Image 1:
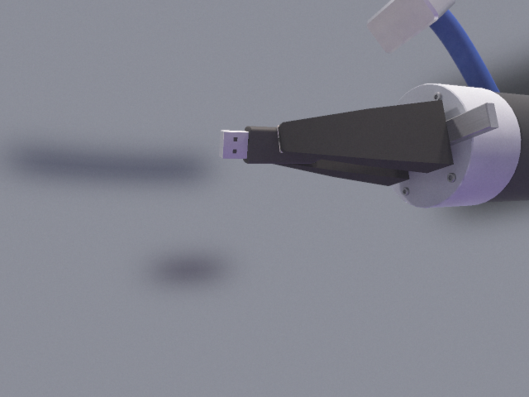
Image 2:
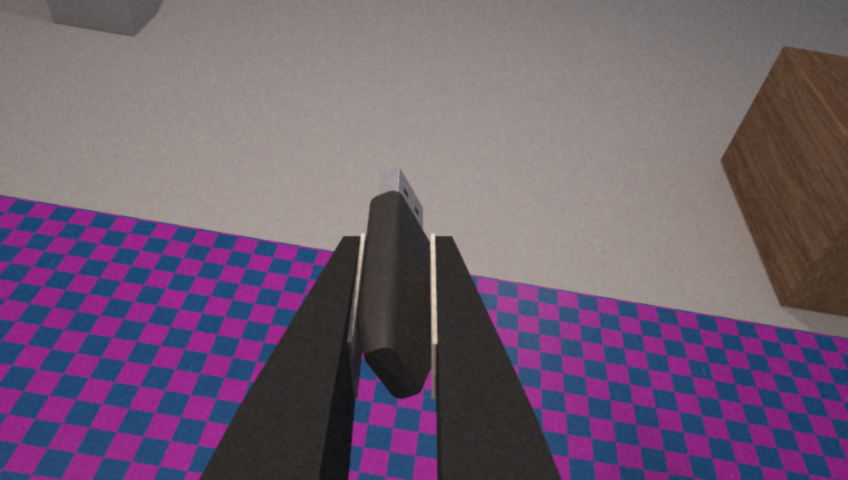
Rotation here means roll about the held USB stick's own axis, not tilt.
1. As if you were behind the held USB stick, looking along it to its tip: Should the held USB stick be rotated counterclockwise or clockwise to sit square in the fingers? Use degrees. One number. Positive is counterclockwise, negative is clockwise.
-25
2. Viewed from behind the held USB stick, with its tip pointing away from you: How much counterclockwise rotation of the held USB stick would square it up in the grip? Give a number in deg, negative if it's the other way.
-25
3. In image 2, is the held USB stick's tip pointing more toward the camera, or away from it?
away
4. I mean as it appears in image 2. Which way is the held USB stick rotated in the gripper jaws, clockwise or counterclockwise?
counterclockwise
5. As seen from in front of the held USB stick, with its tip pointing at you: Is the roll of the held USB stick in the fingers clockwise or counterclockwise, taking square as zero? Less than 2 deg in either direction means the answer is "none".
clockwise
